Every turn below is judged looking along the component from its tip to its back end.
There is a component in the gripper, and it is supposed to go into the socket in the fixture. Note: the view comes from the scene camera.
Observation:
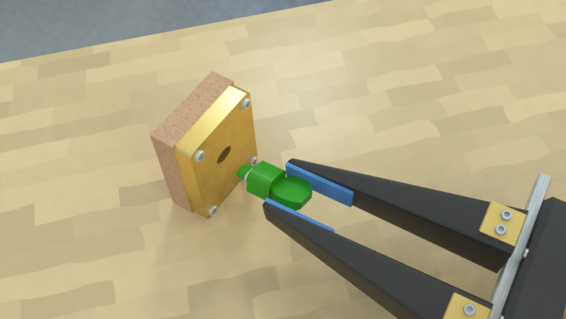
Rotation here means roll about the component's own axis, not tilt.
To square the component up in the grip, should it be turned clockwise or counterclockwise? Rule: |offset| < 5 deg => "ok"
Clockwise
